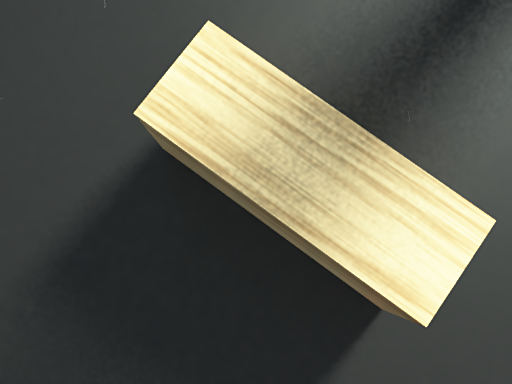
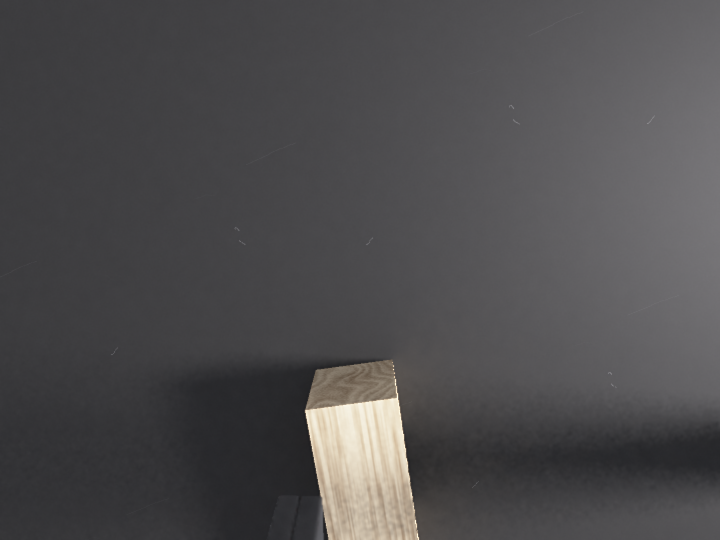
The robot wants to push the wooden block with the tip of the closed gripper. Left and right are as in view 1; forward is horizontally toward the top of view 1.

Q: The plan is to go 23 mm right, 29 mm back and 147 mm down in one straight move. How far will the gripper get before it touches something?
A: About 137 mm
